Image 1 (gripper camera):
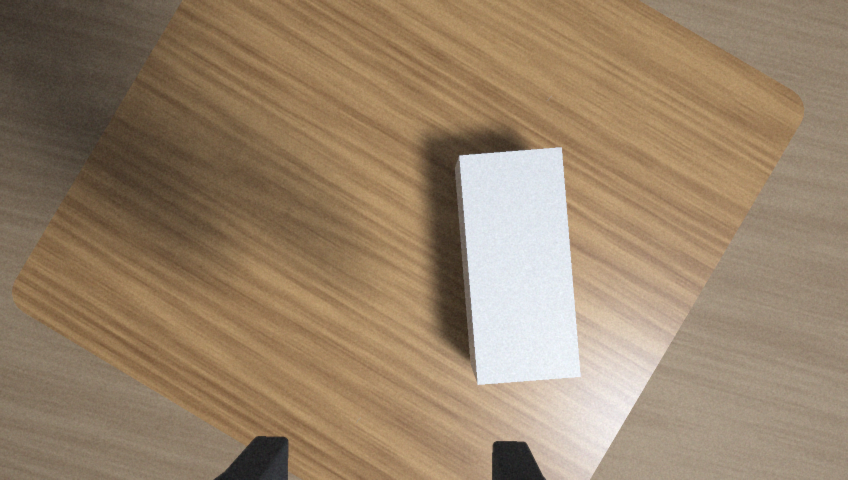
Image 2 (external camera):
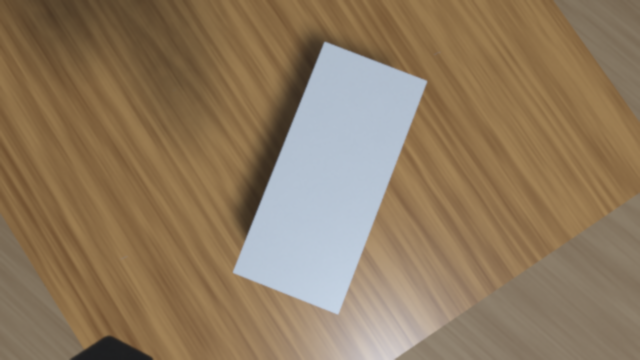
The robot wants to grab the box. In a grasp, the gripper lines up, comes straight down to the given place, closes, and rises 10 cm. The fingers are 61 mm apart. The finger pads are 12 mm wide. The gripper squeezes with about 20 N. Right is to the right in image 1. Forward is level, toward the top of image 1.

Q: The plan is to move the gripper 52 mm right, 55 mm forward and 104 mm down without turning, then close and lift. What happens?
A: It's held firmly, and lifts cleanly.

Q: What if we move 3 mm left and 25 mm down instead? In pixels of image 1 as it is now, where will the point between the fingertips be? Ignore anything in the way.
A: (387, 434)
